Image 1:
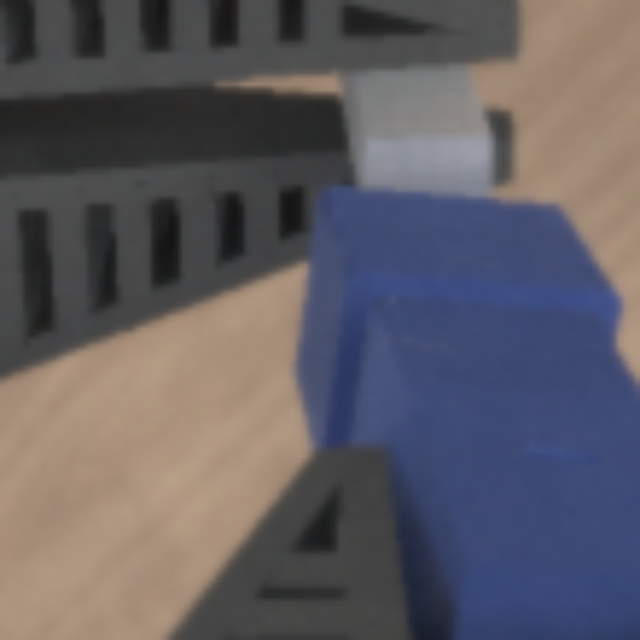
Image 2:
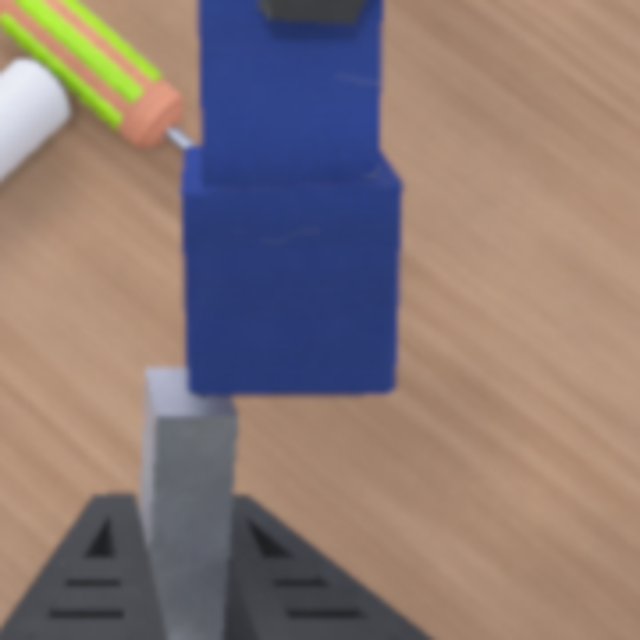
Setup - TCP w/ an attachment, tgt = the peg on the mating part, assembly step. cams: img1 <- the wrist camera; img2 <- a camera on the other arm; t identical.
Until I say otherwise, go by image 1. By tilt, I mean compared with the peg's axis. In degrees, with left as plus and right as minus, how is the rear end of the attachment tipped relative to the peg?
-4°
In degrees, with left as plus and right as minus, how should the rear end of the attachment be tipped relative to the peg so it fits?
+4°
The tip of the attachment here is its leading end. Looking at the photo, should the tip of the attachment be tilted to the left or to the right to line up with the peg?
To the right.
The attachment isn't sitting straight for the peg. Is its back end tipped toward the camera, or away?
Toward
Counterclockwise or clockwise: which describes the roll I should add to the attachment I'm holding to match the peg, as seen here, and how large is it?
Counterclockwise, 8°.
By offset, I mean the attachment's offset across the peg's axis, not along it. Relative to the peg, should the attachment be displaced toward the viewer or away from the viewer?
Toward the viewer
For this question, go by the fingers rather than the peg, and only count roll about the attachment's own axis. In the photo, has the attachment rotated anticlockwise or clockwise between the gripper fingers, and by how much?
It has rotated 8° clockwise between the fingers.
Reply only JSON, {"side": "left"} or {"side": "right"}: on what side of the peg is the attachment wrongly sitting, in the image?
{"side": "left"}
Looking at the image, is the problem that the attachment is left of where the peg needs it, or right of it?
It's left of it.
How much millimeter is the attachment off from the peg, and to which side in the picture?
1.5 mm to the left
